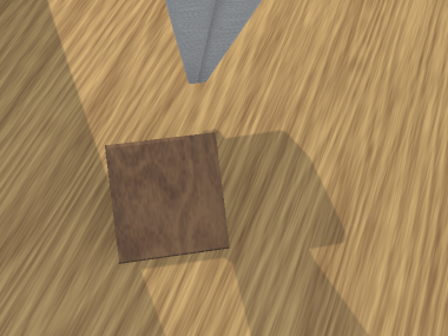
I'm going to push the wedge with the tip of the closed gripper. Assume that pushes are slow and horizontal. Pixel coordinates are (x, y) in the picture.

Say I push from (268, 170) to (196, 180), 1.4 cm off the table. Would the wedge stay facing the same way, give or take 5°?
Yes
